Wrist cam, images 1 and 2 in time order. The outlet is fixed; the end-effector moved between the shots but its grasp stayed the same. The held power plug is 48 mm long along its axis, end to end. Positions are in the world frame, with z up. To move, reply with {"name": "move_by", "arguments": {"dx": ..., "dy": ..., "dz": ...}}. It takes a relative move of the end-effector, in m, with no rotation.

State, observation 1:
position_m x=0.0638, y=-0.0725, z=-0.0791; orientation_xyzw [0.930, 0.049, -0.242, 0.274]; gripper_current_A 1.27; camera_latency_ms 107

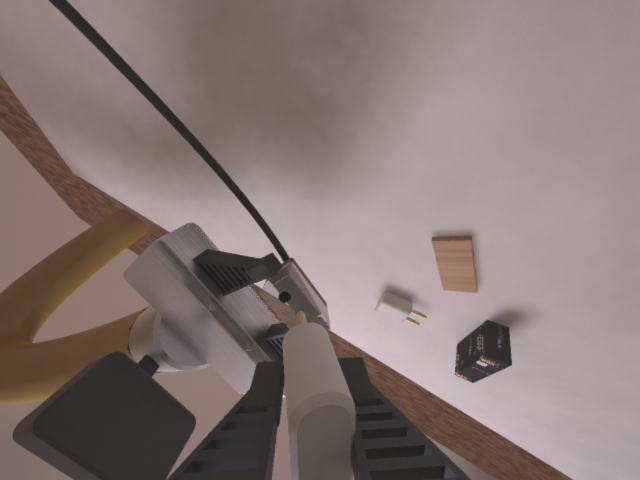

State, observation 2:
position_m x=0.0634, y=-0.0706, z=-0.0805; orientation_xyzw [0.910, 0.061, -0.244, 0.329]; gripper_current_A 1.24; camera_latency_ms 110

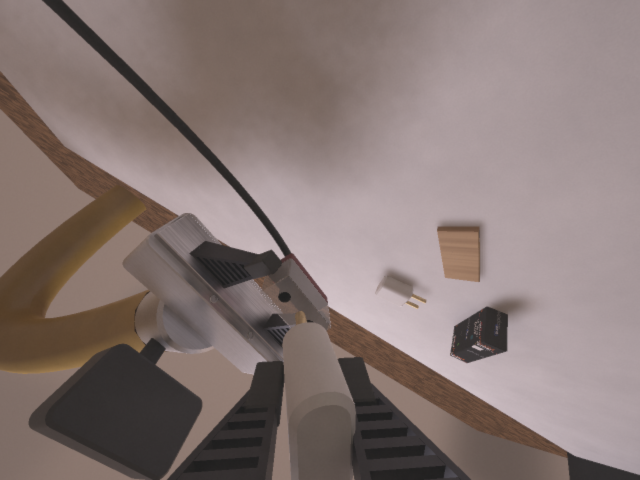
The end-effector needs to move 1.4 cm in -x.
{"name": "move_by", "arguments": {"dx": -0.0140, "dy": 0.0000, "dz": 0.0000}}
